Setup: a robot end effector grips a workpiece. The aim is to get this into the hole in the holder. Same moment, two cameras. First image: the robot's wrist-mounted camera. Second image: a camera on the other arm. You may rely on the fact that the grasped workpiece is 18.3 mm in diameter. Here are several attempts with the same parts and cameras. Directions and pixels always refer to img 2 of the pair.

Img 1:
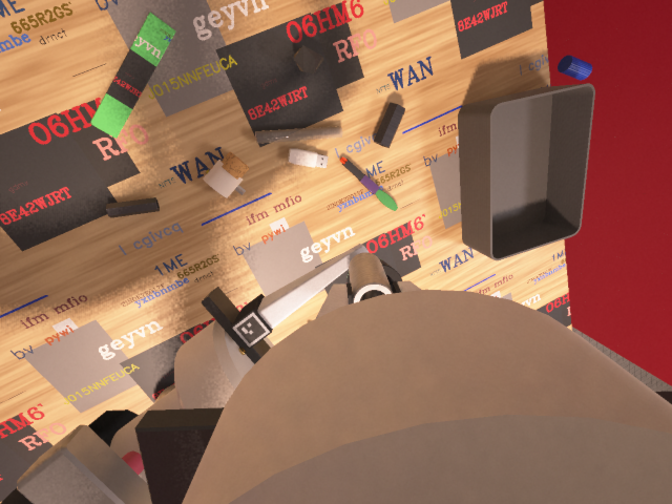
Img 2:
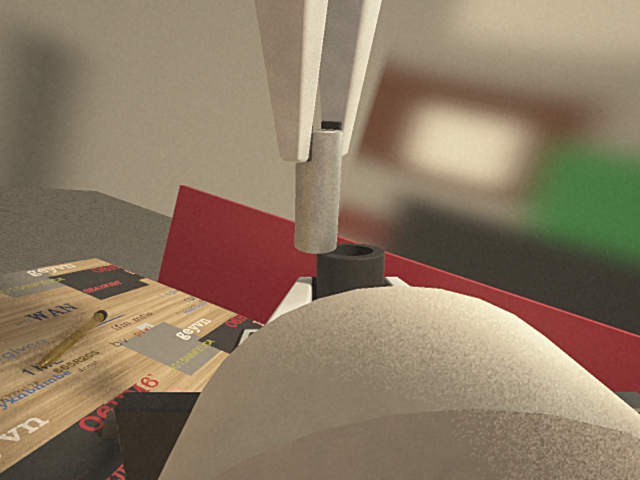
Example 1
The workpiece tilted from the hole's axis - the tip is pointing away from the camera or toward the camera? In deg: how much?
Away, 8.3°

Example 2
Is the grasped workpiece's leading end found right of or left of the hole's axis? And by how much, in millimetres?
Left, 15 mm

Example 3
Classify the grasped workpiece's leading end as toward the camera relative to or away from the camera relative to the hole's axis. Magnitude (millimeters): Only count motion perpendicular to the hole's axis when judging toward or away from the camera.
Away, 1 mm

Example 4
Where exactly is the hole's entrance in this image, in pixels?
(350, 250)

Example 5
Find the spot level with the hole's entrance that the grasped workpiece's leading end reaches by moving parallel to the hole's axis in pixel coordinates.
(315, 249)

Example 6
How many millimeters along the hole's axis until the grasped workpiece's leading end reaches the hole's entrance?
2 mm

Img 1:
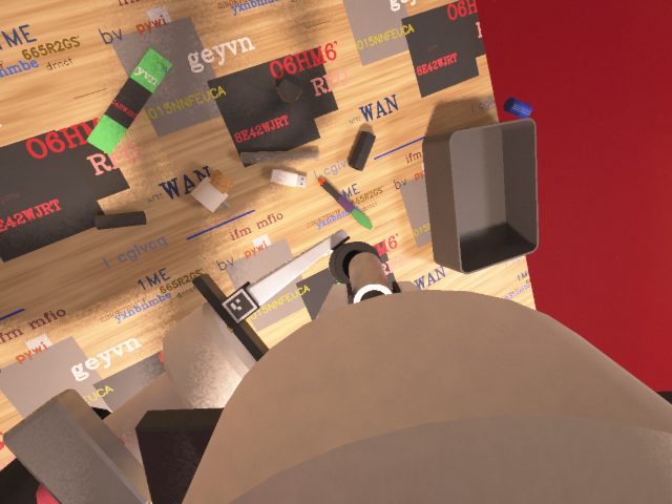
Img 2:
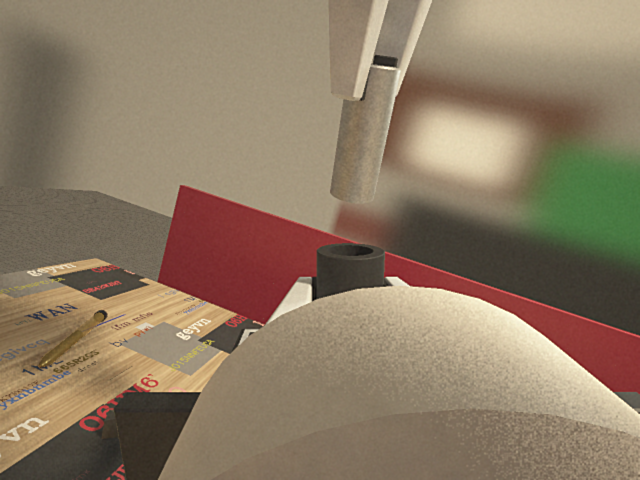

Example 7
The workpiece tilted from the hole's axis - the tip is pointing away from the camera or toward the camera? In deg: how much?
Away, 16.3°

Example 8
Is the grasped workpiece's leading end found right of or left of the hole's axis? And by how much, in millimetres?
0 mm

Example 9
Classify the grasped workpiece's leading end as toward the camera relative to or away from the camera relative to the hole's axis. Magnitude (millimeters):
Toward, 2 mm

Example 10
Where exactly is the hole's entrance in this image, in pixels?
(350, 250)

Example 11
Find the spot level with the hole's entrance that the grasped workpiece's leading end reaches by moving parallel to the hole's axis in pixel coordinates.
(350, 251)

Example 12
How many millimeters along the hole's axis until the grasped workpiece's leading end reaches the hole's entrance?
24 mm

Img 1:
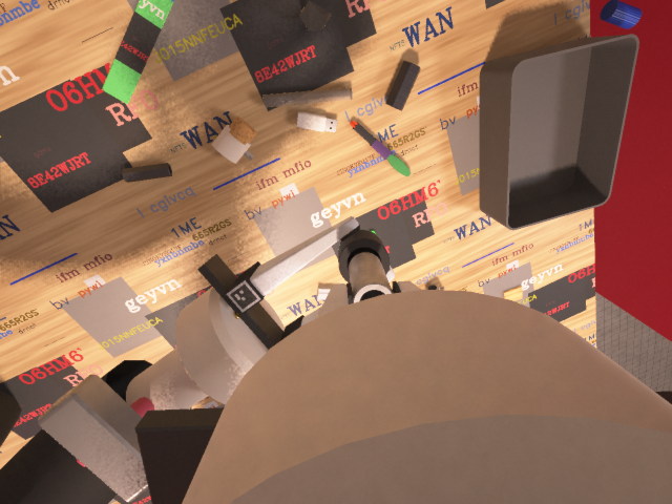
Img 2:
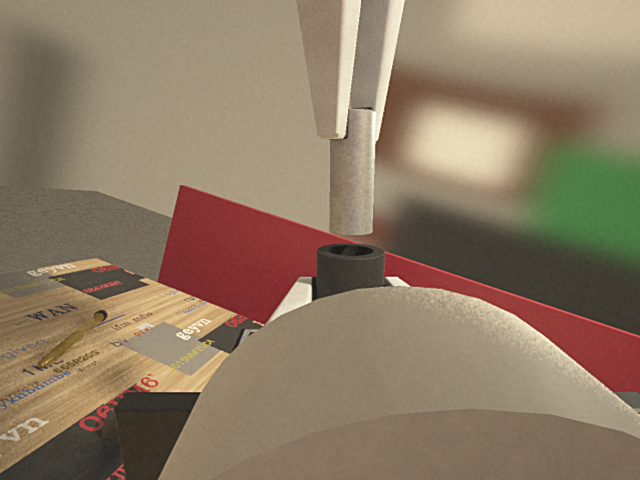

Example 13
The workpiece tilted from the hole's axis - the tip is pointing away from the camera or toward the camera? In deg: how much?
0.0°

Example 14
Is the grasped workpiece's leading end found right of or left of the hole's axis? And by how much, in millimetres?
0 mm

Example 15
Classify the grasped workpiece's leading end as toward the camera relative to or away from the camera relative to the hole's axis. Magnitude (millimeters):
0 mm

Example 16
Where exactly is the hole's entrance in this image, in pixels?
(350, 250)

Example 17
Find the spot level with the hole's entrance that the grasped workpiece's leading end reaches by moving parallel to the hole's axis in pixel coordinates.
(350, 250)

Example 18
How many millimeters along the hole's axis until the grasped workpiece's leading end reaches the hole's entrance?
8 mm

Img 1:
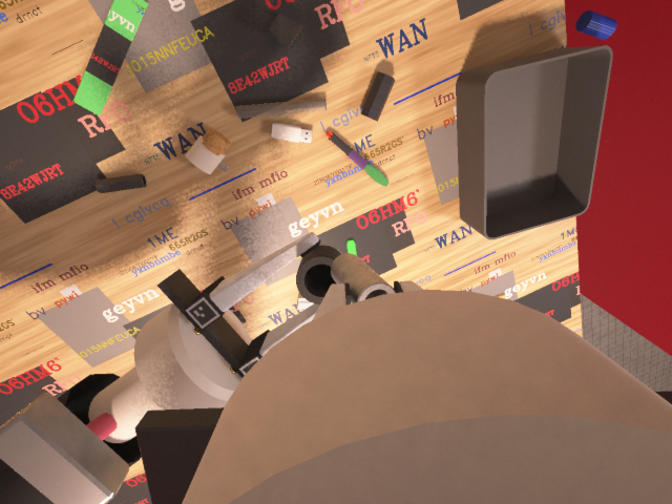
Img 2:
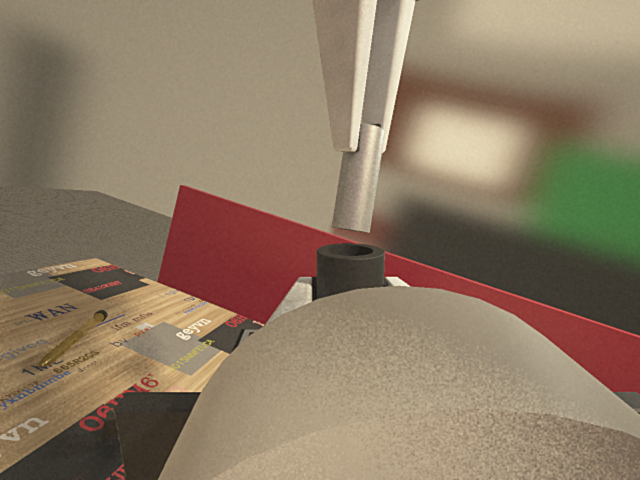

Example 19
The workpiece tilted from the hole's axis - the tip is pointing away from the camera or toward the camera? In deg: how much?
Toward, 12.1°

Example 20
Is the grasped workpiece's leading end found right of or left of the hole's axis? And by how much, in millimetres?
0 mm

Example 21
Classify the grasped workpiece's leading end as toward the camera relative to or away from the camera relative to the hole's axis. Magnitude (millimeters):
Away, 17 mm

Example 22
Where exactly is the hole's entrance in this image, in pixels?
(350, 250)

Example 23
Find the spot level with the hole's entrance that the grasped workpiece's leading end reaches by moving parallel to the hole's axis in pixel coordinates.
(350, 242)

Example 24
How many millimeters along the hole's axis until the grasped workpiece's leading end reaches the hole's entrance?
6 mm

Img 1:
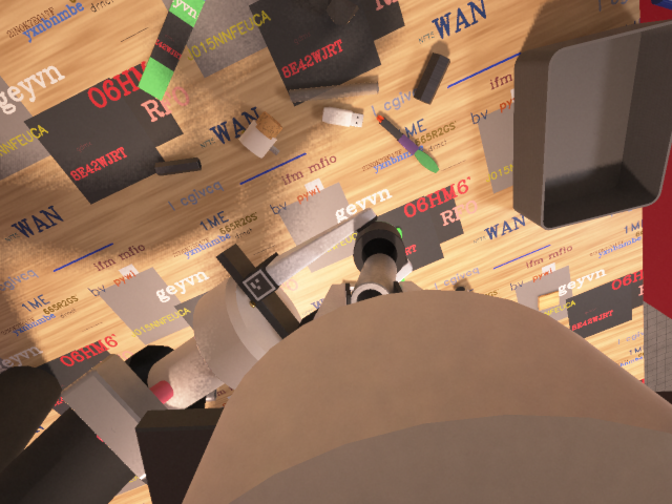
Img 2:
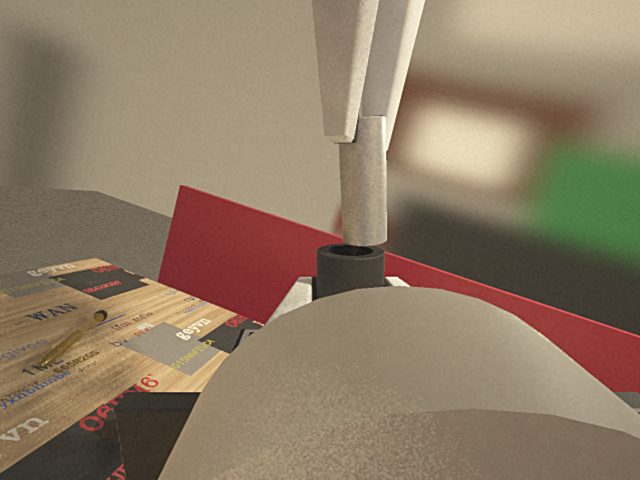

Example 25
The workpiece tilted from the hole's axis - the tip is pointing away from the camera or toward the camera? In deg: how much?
Away, 4.6°

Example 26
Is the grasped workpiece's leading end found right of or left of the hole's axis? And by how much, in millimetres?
Right, 6 mm

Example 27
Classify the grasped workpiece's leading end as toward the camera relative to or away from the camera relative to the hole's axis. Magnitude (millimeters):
Toward, 3 mm

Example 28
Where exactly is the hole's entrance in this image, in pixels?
(350, 250)

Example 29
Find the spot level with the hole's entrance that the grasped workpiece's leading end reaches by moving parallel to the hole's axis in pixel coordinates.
(364, 252)

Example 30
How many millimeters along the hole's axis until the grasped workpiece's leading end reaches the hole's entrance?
6 mm
